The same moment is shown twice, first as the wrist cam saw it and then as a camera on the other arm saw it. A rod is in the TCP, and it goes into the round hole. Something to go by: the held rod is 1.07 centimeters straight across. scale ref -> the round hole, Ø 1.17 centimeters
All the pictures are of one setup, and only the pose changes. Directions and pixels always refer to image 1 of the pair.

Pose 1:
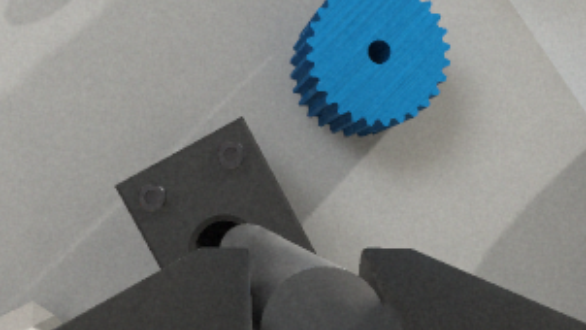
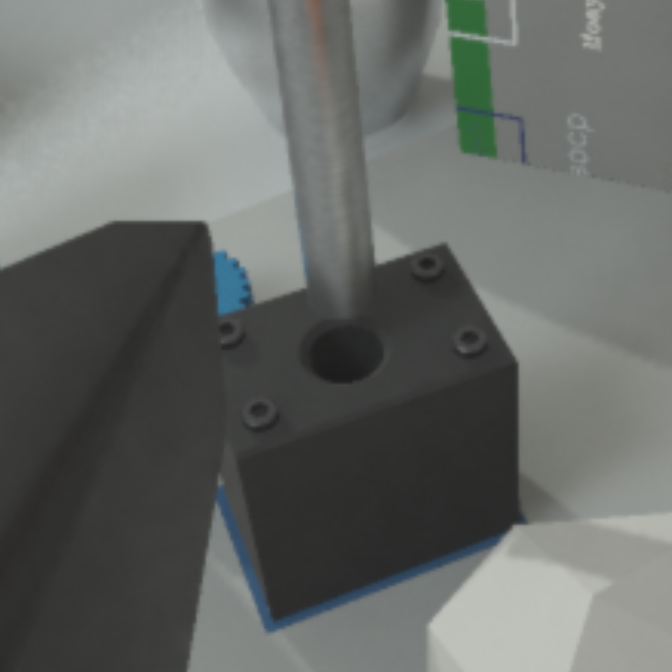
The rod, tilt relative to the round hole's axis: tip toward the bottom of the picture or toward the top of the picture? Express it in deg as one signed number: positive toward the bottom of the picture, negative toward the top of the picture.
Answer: 0
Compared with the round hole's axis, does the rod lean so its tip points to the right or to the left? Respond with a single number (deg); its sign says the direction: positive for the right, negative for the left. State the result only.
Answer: -4
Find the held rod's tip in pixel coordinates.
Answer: [247, 252]
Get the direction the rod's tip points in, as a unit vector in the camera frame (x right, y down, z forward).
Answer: [-0.08, -0.06, 0.99]

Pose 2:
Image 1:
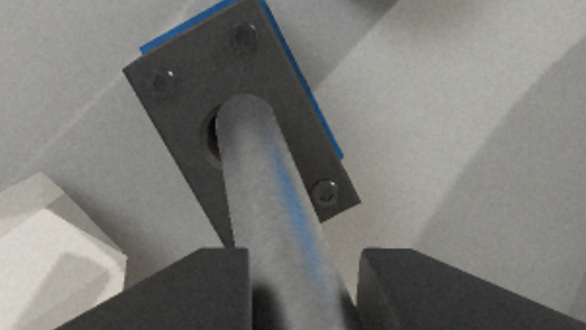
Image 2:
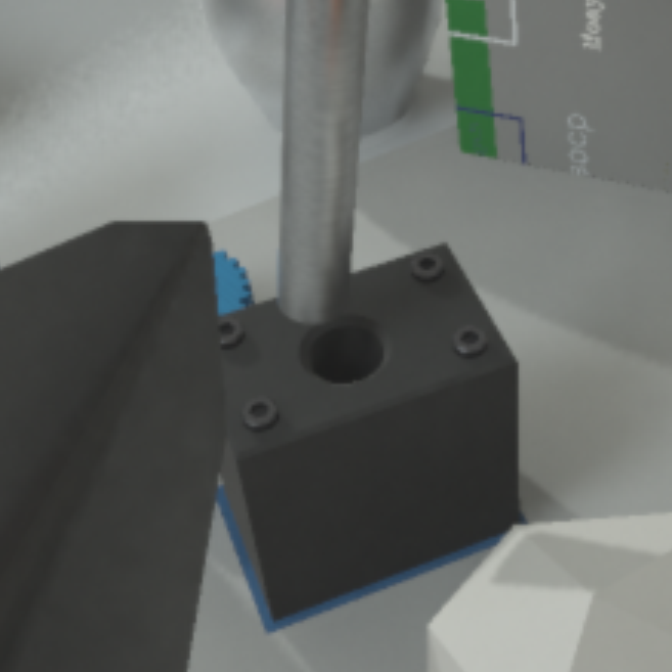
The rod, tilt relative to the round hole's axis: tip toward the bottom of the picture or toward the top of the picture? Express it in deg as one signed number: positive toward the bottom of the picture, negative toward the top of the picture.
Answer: -7
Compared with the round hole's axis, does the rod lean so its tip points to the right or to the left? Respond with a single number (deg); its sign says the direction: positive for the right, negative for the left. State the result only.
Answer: -4
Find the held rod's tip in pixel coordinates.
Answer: [245, 123]
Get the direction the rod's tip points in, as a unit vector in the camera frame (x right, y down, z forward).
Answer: [-0.09, -0.43, 0.90]
